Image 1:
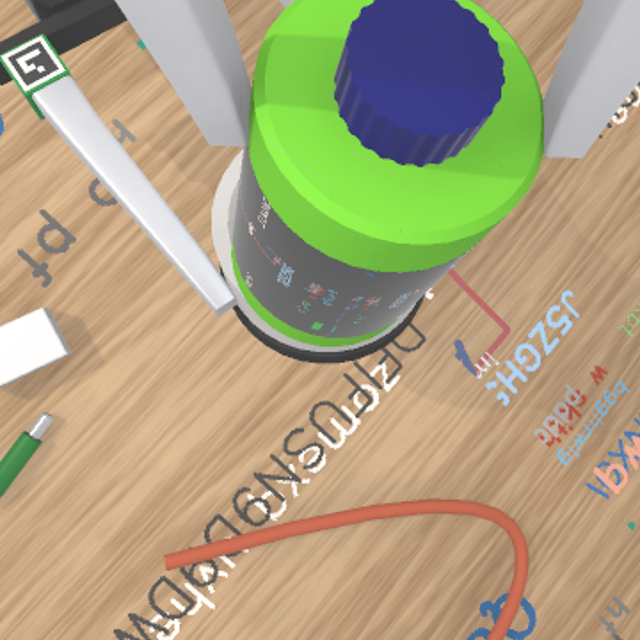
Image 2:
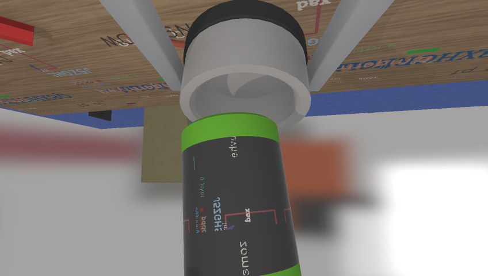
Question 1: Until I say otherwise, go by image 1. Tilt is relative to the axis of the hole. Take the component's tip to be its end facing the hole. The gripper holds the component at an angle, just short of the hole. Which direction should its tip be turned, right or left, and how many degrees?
Right, 9 degrees
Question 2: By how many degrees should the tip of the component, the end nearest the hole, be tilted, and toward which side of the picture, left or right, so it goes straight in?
9° to the right
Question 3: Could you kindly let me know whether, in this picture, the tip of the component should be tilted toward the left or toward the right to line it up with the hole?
The tip should be tilted toward the right.
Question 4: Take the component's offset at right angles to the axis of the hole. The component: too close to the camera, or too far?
Too close
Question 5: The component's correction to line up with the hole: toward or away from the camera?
Away
